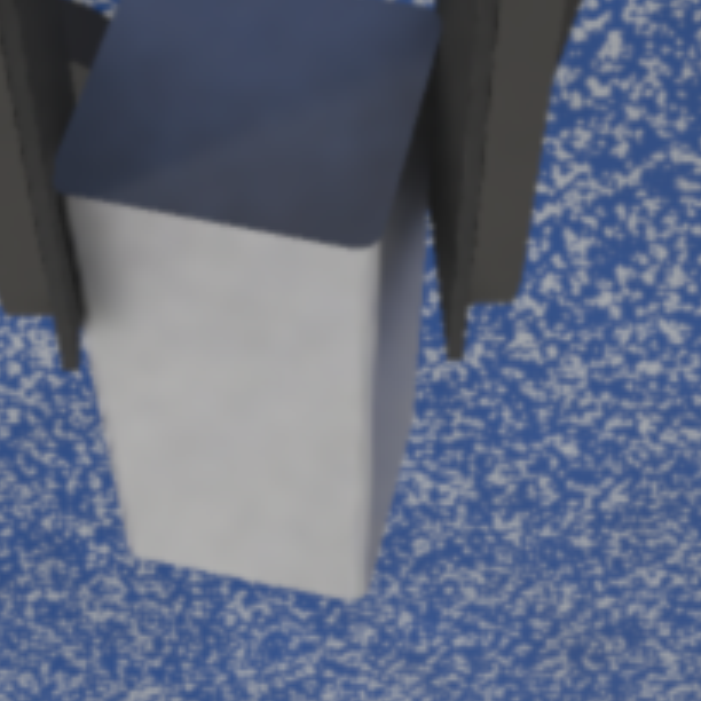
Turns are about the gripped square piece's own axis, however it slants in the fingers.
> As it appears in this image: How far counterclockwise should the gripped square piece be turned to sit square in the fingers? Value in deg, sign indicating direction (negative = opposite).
16.1
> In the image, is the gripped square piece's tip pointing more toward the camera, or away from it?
Away
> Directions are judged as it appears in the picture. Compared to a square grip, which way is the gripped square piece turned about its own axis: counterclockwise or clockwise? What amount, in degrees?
Clockwise, 16.1 degrees
